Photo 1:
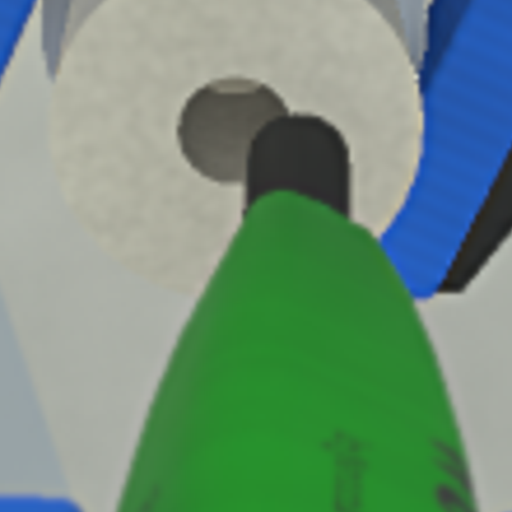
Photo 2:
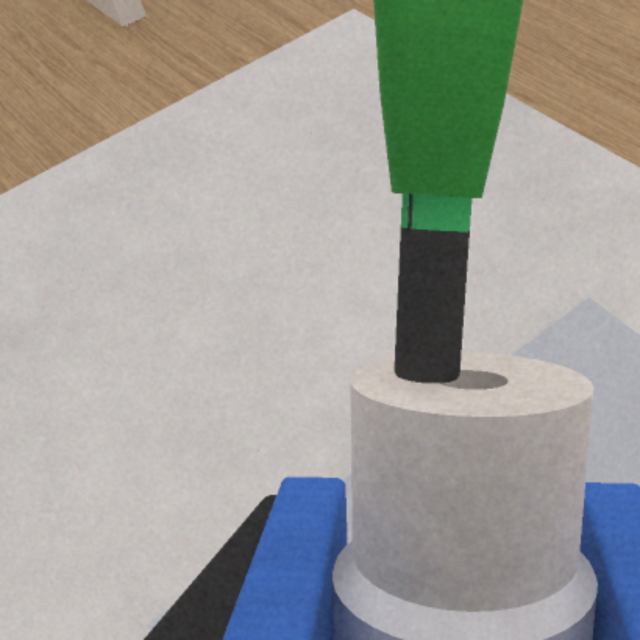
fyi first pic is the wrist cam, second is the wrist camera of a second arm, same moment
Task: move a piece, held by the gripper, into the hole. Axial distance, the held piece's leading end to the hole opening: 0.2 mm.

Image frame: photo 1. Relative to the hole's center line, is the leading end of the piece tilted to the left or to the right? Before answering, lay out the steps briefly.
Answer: Leading end at [298, 158]
20 mm back along its center line: [293, 360]
If it were straight, that would be at [316, 358]
The difference has a component of 23.7 px to the left
At about 27.19 px/mm, that's 23.7 / 27.19 = 0.9 mm
Its rear end leans asin(0.9 / 20) = 3° that way, so its leading end points to the right
=> Right
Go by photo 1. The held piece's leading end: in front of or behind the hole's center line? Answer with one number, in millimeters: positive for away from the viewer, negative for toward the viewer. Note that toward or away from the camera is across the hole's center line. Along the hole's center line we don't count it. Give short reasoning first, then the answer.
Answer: Photo 1: leading end at [298, 158], hole at [235, 131]
Photo 2: leading end at [426, 375], hole at [471, 379]
Let g be the gap along the axis, d the offset away from photo 1's camera, and s the offset to the right in photo 1
s ≈ 2.8 mm
In photo 1 it looks 1.3 mm out along the axis: 0.36 g + 0.93 d - 0.04 s = 1.3
In photo 2 it looks 0.2 mm out along the axis: 0.97 g + 0.22 d - 0.14 s = 0.2
Solving: g = 0.3 mm, d = 1.4 mm
=> 1.4
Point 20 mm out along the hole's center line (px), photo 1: [238, 325]
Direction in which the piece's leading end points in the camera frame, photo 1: [0.06, -0.39, 0.92]
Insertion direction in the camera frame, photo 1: [0.02, -0.38, 0.92]
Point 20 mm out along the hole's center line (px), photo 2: [482, 72]
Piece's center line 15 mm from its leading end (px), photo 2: [439, 151]
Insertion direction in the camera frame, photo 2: [-0.02, 0.96, 0.28]
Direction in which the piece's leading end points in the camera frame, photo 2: [-0.06, 0.96, 0.26]
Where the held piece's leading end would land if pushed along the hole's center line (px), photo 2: [426, 378]
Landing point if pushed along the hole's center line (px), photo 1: [298, 156]
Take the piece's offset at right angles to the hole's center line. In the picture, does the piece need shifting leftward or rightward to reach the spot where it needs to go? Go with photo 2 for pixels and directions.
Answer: It needs shifting rightward.
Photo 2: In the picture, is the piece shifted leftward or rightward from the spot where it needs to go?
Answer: It's shifted leftward.
